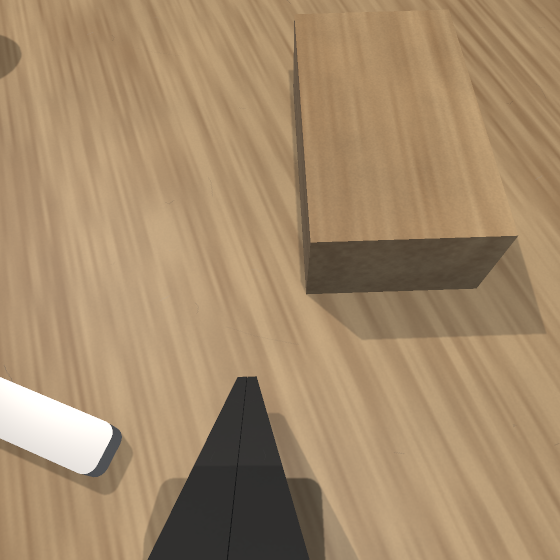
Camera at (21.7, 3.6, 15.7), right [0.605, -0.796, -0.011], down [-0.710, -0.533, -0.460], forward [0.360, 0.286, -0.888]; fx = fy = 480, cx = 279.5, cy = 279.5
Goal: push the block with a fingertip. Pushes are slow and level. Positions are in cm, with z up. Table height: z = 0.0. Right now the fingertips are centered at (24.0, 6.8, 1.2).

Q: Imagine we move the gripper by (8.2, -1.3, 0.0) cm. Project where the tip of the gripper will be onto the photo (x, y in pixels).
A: (419, 230)

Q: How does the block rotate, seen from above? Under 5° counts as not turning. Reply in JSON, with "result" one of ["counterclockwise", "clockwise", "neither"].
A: {"result": "counterclockwise"}

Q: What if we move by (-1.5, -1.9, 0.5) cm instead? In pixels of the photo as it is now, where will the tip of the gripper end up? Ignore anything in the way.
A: (267, 468)
